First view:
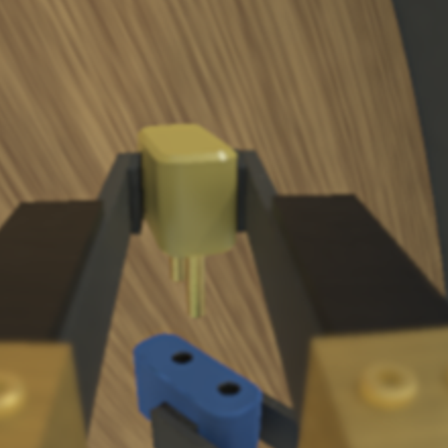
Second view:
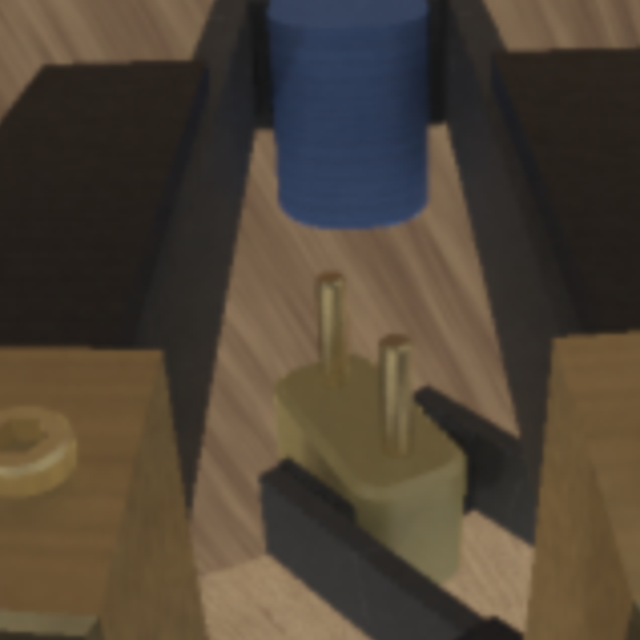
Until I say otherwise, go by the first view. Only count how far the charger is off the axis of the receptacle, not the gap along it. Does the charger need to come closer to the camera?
Yes.

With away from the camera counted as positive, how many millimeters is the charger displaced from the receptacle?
2.2 mm

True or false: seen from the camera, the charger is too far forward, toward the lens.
False

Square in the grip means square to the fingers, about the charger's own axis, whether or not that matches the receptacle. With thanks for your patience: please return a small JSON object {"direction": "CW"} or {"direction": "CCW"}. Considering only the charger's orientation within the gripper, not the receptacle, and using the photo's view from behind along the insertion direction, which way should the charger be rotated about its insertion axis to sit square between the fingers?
{"direction": "CW"}

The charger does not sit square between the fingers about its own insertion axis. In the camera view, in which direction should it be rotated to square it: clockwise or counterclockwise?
Clockwise

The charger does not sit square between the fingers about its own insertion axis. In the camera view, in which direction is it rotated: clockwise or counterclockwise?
Counterclockwise

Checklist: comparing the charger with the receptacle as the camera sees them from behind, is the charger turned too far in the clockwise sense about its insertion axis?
Yes

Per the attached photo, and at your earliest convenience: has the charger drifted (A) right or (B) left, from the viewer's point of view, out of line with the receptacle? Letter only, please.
B

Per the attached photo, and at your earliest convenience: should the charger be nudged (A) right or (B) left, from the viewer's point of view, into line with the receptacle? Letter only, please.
A
